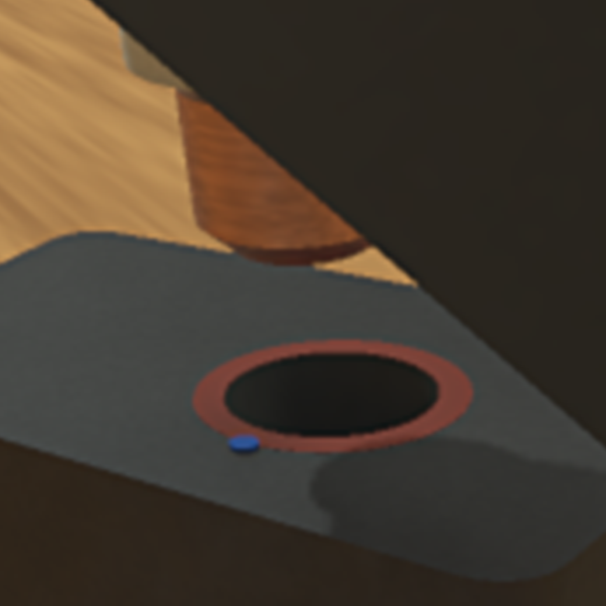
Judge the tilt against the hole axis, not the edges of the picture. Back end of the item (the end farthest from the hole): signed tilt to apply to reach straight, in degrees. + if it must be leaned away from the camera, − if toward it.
3.0°
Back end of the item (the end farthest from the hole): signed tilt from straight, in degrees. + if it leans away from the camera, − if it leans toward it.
-3.0°
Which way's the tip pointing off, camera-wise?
Away from the camera.
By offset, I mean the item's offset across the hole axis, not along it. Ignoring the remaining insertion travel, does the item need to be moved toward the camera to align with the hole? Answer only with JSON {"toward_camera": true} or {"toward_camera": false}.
{"toward_camera": false}
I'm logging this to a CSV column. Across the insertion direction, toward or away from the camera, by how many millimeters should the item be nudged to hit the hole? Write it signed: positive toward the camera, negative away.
-6
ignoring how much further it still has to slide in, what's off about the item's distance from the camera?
it's too close
